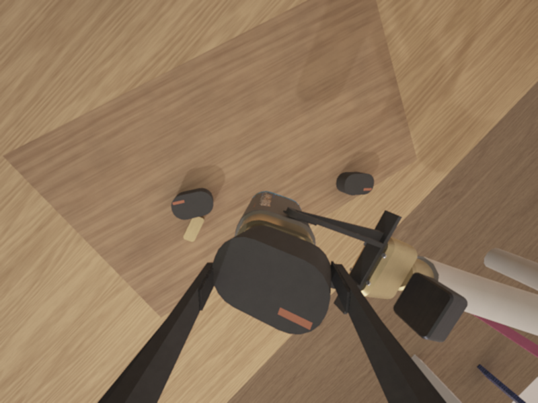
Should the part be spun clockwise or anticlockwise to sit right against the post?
clockwise

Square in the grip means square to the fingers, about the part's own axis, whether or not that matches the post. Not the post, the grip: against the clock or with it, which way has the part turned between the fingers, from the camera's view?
with

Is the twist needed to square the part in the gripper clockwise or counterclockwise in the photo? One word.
counterclockwise

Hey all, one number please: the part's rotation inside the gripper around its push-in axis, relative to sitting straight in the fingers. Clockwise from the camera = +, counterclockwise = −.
17°

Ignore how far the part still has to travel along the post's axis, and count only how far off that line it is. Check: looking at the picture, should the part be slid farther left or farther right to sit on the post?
Farther left

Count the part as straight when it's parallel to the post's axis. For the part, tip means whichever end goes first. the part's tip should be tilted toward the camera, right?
yes

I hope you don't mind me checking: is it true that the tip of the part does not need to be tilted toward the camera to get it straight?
No

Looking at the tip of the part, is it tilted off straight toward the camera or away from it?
Away

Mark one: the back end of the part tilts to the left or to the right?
left

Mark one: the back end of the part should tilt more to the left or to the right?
right
